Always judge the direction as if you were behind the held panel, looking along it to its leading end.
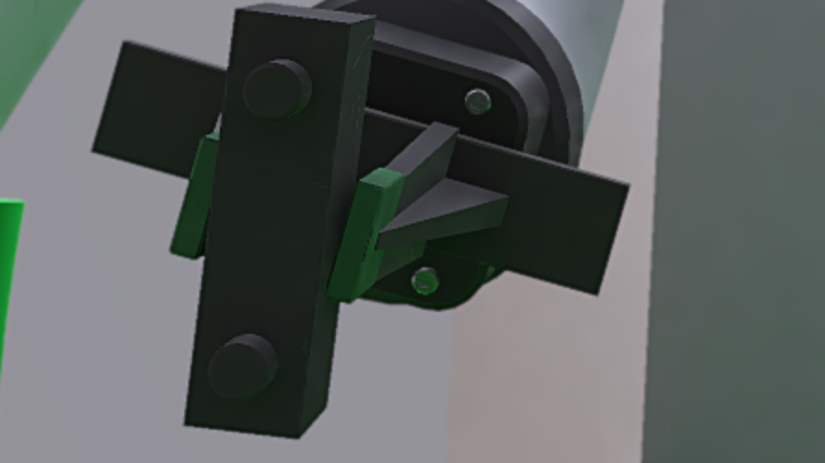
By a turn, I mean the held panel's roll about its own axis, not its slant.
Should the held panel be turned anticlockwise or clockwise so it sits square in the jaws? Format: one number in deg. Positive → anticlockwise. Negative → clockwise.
9
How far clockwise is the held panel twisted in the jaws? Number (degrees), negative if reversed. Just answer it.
9
